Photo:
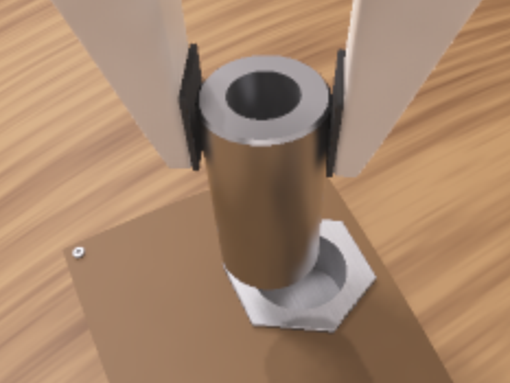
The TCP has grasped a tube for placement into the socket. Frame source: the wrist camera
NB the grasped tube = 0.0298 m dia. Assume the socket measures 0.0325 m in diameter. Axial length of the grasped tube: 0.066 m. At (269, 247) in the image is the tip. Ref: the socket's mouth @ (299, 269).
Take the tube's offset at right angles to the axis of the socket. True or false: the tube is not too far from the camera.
True
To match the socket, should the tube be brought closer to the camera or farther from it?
Farther
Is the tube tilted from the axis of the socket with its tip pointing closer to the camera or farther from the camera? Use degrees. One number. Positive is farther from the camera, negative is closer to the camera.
3
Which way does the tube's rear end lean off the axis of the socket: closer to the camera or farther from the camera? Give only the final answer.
closer
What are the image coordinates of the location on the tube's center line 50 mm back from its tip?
(265, 140)
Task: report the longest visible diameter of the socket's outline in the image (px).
96 px
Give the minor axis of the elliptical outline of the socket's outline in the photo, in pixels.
78 px
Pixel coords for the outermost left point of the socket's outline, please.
(251, 270)
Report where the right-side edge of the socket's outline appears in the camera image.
(347, 269)
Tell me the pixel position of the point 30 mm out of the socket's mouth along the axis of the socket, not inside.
(300, 215)
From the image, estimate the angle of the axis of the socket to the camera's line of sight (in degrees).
33°
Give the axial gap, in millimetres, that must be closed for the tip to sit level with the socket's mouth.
21.4 mm
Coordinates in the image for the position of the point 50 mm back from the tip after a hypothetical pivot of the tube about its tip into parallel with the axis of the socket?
(263, 132)
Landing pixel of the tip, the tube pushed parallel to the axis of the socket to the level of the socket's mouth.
(271, 284)
